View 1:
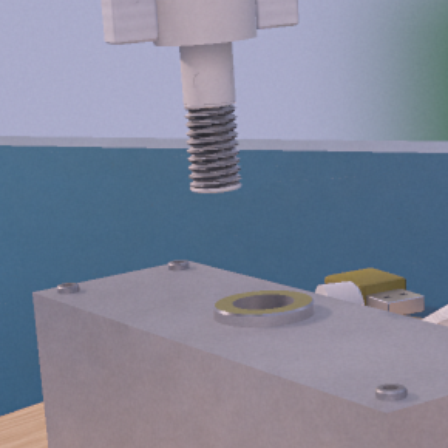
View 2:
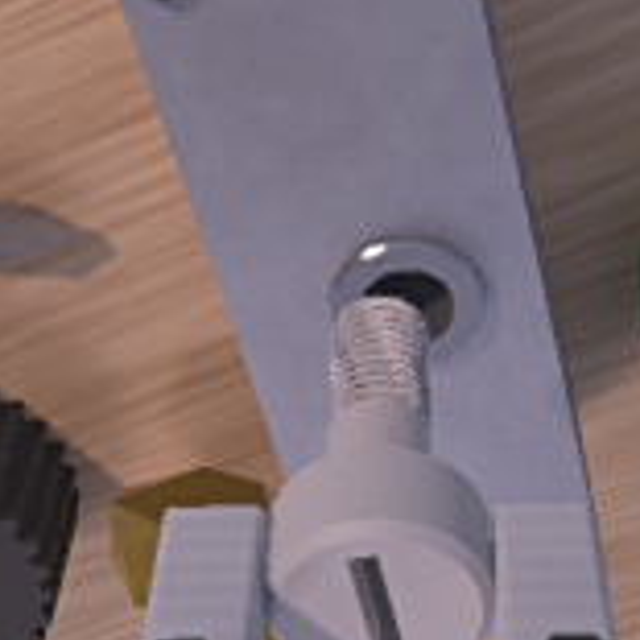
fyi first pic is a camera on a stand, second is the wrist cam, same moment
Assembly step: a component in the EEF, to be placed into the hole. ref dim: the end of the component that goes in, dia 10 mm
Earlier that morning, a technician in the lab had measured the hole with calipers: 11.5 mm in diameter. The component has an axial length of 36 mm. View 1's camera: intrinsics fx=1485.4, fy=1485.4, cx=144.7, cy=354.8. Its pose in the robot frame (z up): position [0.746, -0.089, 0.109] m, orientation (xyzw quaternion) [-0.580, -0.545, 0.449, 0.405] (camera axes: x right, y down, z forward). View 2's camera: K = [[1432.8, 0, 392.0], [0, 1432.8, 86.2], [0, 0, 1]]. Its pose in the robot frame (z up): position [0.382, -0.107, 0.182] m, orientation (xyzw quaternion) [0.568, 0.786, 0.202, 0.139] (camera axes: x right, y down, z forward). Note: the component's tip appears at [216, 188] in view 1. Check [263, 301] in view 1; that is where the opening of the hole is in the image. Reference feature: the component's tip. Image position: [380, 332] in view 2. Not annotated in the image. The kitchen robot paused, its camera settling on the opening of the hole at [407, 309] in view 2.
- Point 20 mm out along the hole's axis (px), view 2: [410, 423]
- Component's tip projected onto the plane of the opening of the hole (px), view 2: [379, 224]
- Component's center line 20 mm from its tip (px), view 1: [208, 81]
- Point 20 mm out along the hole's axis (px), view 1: [257, 194]
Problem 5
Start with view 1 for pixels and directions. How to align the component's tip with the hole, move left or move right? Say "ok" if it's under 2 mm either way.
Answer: Right
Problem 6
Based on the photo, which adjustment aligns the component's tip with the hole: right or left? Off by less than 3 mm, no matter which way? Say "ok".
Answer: Right
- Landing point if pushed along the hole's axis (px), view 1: [222, 291]
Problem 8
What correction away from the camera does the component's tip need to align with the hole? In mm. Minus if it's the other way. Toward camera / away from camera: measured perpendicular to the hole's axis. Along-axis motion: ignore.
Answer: -10.1
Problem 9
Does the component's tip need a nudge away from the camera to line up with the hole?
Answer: No
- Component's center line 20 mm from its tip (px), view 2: [379, 469]
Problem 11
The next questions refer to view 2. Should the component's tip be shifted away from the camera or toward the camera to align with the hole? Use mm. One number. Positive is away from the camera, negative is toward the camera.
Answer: 12.2
